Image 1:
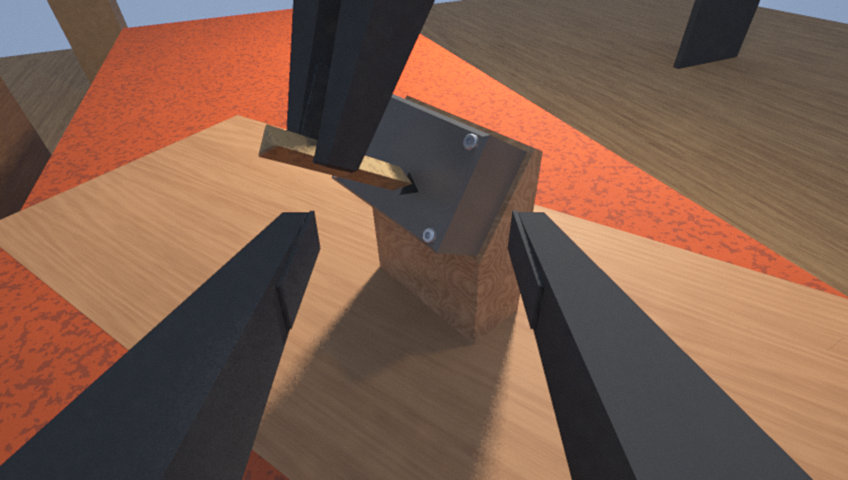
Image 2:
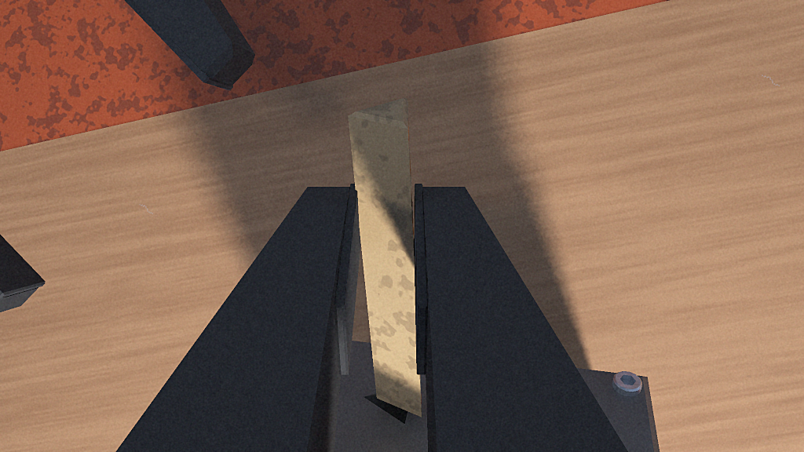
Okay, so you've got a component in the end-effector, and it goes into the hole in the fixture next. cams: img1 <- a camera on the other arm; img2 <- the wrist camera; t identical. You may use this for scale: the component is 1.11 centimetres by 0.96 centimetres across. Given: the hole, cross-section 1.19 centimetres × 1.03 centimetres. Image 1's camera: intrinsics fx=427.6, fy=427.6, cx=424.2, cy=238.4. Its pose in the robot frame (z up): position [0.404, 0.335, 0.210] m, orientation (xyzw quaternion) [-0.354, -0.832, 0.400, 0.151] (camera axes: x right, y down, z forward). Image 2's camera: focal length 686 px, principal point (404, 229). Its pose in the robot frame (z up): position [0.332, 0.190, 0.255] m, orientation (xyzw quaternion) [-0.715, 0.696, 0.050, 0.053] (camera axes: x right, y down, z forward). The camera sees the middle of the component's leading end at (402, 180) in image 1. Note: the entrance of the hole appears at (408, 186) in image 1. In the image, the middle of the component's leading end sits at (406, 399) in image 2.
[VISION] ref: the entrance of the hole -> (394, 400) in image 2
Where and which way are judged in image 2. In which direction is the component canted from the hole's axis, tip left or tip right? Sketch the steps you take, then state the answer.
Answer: Tip at (406, 399)
50 mm back along its center line: (393, 205)
If it were straight, that would be at (406, 200)
The difference has a component of 13.2 px left
At about 5.71 px/mm, that's 13.2 / 5.71 = 2.3 mm
Its rear end leans asin(2.3 / 50) = 3° that way, so its tip points right
Final answer: Right
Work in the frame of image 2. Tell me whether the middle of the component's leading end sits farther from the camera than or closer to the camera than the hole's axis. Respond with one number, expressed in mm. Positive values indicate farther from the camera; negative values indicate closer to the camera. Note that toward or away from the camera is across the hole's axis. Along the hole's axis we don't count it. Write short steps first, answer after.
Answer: Image 2: tip at (406, 399), hole at (394, 400)
Image 1: tip at (402, 180), hole at (408, 186)
Let g be the gap along the axis, d the offset away from image 2's camera, and s the offset to the right in image 2
s ≈ 2.7 mm
In image 2 it looks 0.3 mm out along the axis: 0.68 g + 0.74 d - 0.01 s = 0.3
In image 1 it looks -1.7 mm across the axis (down is positive): 1.0 d - 0.05 s = -1.7
Solving: g = 2.2 mm, d = -1.6 mm
Final answer: -1.6
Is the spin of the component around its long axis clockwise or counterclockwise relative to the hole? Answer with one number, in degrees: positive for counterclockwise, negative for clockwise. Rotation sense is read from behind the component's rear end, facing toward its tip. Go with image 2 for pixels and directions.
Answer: +10
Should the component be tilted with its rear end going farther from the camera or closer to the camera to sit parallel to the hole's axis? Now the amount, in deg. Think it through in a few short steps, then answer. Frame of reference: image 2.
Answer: If it were straight, the component would be seen about 43° from end-on
It's seen about 41° from end-on
Its rear end leans 43 - 41 = 2° closer to the camera, so its tip points farther from the camera
Final answer: 2° farther
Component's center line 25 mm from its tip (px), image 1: (362, 169)
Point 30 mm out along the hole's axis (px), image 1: (357, 174)
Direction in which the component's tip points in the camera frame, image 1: [0.60, 0.08, 0.79]
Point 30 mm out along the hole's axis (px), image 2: (392, 294)
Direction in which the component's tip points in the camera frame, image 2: [0.05, 0.82, 0.58]
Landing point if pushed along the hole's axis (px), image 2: (406, 406)
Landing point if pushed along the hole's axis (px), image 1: (405, 181)
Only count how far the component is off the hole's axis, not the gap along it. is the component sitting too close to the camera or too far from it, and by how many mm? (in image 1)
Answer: too far from the camera, 2.6 mm
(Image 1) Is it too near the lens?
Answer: No
